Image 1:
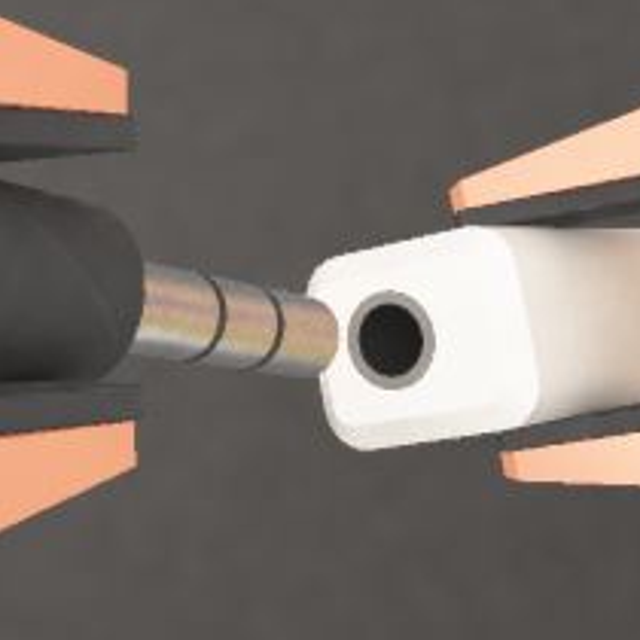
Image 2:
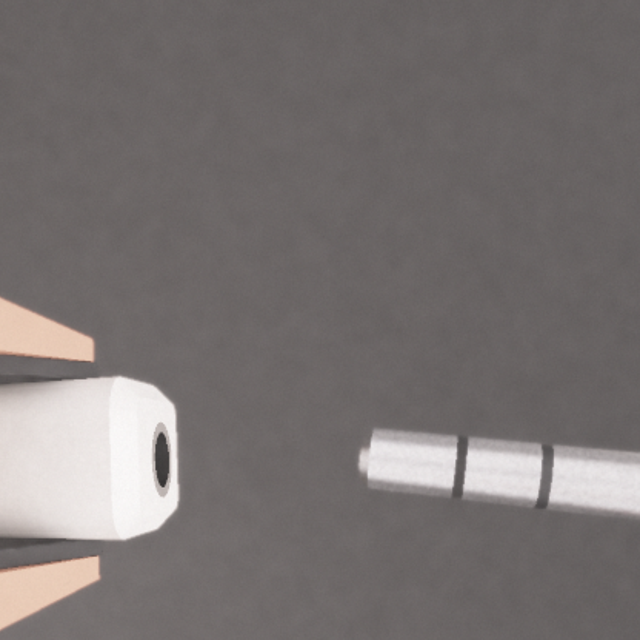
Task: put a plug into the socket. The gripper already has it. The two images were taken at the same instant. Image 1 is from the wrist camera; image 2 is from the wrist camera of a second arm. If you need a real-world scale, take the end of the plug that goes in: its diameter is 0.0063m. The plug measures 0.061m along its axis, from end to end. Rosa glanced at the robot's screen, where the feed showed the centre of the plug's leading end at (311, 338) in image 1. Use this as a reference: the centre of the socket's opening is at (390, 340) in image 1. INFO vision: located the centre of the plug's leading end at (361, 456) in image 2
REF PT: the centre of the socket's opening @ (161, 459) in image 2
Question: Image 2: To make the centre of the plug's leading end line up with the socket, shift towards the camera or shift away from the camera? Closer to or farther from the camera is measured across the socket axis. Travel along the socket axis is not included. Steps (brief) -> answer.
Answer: Image 2: tip at (361, 456), socket at (161, 459)
Image 1: tip at (311, 338), socket at (390, 340)
Let g be the gap along the axis, d the offset away from image 2's camera, and s the offset downward in image 2
s ≈ 0.2 mm
In image 2 it looks 21.0 mm out along the axis: 0.97 g + 0.26 d = 21.0
In image 1 it looks 6.1 mm out along the axis: 0.49 g + 0.87 d + 0.07 s = 6.1
Solving: g = 23.3 mm, d = -6.1 mm
Answer: Away
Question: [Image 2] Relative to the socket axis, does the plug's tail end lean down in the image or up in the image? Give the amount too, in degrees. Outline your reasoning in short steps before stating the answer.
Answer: Tip at (361, 456)
20 mm back along its center line: (577, 479)
If it were straight, that would be at (576, 451)
The difference has a component of 28.0 px down in the image
At about 10.35 px/mm, that's 28.0 / 10.35 = 2.7 mm
Its tail end leans asin(2.7 / 20) = 8° that way, so its tip points up in the image
Answer: Down, 8 degrees
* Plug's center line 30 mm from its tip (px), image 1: (69, 295)
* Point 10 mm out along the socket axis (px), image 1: (333, 345)
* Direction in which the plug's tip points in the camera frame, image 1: [0.61, 0.17, 0.77]
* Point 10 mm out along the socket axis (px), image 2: (244, 457)
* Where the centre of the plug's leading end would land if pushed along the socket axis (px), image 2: (147, 462)
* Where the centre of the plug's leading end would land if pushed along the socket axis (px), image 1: (450, 326)
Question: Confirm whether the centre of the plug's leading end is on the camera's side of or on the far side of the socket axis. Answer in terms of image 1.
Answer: Camera's side
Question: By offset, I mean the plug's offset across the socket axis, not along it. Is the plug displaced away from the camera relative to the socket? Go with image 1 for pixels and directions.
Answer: No
